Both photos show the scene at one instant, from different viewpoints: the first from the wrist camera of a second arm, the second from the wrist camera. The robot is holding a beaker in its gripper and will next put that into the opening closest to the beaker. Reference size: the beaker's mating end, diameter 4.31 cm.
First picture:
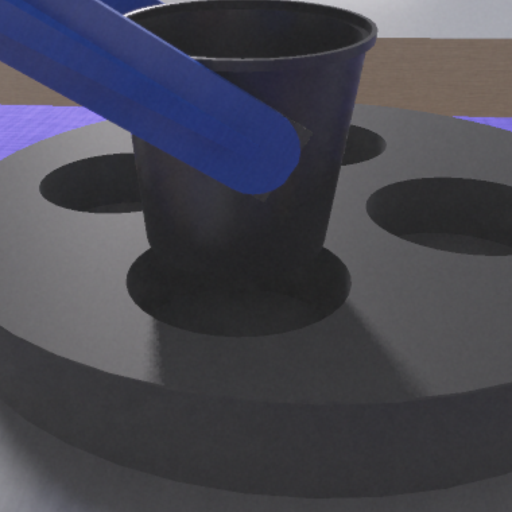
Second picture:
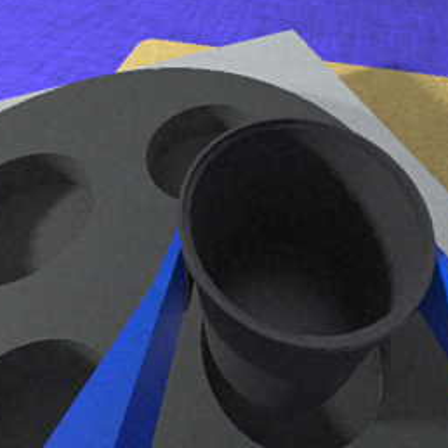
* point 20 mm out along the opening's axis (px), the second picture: [298, 295]
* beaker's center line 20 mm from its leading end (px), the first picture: [237, 155]
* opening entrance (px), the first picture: [237, 274]

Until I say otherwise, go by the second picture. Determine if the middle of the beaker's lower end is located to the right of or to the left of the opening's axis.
left

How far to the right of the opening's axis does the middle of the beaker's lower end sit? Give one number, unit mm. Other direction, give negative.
-3.8
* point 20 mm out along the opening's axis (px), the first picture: [237, 199]
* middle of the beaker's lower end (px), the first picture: [235, 231]

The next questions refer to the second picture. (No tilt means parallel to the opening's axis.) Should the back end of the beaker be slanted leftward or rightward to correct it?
It should be slanted leftward.

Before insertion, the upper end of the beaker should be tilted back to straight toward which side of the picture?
Left

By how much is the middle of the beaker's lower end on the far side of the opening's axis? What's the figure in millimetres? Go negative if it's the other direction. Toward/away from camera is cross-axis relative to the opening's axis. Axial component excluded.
-0.8
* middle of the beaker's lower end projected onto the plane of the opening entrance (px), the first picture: [234, 267]

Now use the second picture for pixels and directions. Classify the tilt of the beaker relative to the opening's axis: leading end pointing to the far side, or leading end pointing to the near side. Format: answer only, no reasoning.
near side
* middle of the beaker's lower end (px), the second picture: [282, 313]
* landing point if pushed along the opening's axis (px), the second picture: [281, 329]
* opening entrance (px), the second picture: [294, 329]
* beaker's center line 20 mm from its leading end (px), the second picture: [290, 275]
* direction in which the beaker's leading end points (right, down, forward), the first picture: [0.02, 0.85, 0.53]
